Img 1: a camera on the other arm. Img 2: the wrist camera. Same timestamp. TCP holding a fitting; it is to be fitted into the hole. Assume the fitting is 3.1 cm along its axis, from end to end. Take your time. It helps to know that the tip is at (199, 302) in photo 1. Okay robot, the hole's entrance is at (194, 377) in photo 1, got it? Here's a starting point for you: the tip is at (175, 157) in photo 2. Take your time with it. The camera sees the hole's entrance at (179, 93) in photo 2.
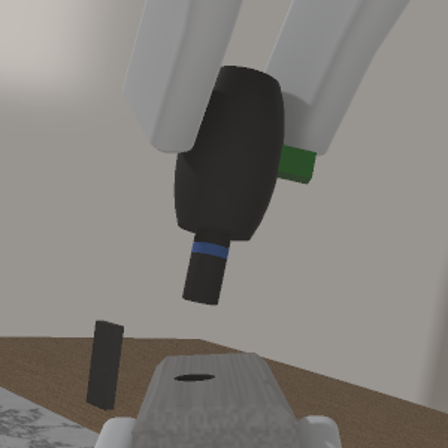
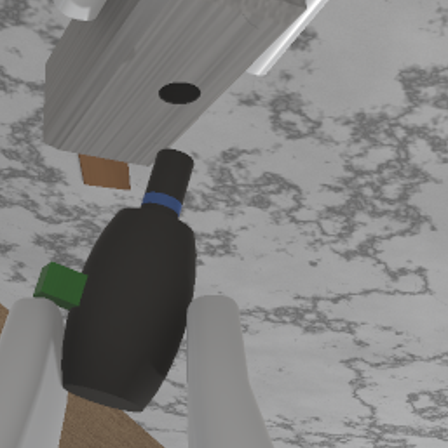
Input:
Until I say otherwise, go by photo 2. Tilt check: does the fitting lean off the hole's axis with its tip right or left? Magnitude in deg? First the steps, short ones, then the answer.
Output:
Tip at (175, 157)
30 mm back along its center line: (105, 390)
If it were straight, that would be at (179, 399)
The difference has a component of 75.0 px left
At about 8.93 px/mm, that's 75.0 / 8.93 = 8.4 mm
Its back end leans asin(8.4 / 30) = 16° that way, so its tip points right
Answer: Right, 16°
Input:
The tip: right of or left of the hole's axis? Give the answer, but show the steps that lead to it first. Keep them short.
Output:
Tip at (175, 157), hole at (179, 93)
Gap along the axis ≈ 10.0 mm
Pushed straight in, it lands at (173, 89)
Its miss has a component of 5.7 px left
Scale that way ≈ 7.85 px/mm
Offset = 5.7 / 7.85 = 0.7 mm
Answer: Left
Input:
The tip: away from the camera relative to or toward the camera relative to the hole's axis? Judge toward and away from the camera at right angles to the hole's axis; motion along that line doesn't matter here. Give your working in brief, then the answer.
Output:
Photo 2: tip at (175, 157), hole at (179, 93)
Photo 1: tip at (199, 302), hole at (194, 377)
Let g be the gap along the axis, d the offset away from photo 2's camera, and s the offset to the right in photo 2
s ≈ -0.7 mm
In photo 2 it looks 7.9 mm out along the axis: 0.85 g + 0.53 d = 7.9
In photo 1 it looks 9.7 mm out along the axis: 0.98 g + 0.16 d - 0.07 s = 9.7
Solving: g = 10.0 mm, d = -1.2 mm
Answer: Toward
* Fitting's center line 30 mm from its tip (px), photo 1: (243, 86)
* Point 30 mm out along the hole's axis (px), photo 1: (182, 149)
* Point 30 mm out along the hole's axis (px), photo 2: (185, 316)
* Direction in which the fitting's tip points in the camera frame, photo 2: [0.30, -0.93, 0.19]
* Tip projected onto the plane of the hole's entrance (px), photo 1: (203, 378)
